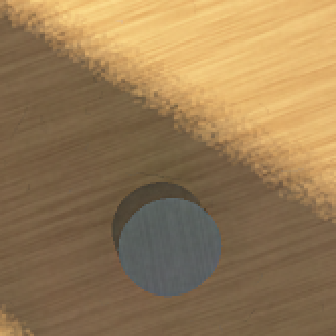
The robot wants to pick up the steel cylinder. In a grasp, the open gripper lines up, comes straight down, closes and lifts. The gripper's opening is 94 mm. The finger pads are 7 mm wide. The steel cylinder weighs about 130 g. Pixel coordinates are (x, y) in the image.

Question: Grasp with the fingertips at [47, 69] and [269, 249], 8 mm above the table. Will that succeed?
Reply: No.
